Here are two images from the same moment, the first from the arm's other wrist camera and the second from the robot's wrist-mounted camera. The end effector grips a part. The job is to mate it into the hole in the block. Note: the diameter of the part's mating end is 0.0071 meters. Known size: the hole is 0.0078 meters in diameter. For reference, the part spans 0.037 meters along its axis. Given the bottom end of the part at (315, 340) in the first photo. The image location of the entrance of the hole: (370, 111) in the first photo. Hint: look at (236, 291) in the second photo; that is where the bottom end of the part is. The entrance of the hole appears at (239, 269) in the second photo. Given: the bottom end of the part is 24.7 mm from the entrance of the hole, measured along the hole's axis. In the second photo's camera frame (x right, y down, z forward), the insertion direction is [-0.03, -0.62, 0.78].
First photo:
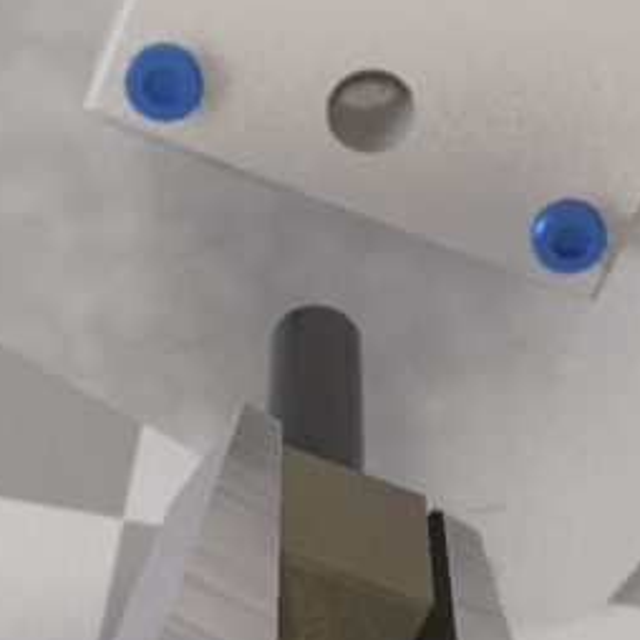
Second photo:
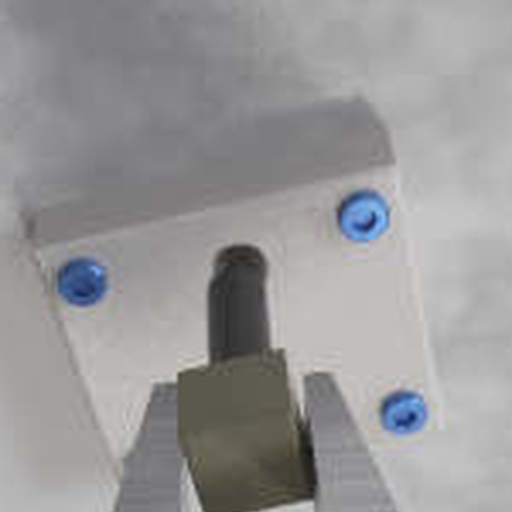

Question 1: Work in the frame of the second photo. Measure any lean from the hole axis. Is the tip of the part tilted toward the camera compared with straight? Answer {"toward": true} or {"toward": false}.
{"toward": false}
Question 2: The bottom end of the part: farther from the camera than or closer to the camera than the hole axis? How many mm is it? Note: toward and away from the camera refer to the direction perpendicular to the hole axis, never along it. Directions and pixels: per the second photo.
closer, 11 mm
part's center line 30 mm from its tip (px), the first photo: (312, 578)
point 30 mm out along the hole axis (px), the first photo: (390, 258)
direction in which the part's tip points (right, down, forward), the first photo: [0.01, -0.44, 0.90]
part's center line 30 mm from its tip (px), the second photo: (245, 430)
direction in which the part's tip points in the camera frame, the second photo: [-0.03, -0.59, 0.81]
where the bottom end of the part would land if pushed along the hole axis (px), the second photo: (230, 196)
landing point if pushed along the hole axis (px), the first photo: (309, 211)
